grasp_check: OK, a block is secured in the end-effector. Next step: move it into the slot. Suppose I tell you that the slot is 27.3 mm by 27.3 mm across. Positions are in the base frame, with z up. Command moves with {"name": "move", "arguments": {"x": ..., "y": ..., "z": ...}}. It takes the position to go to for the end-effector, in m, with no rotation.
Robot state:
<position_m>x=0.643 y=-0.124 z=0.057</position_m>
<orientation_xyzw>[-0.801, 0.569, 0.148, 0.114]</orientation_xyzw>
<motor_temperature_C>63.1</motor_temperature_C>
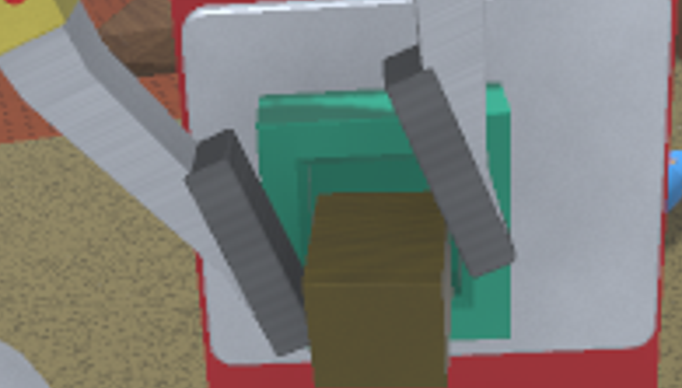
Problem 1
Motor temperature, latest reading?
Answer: 63.1 C
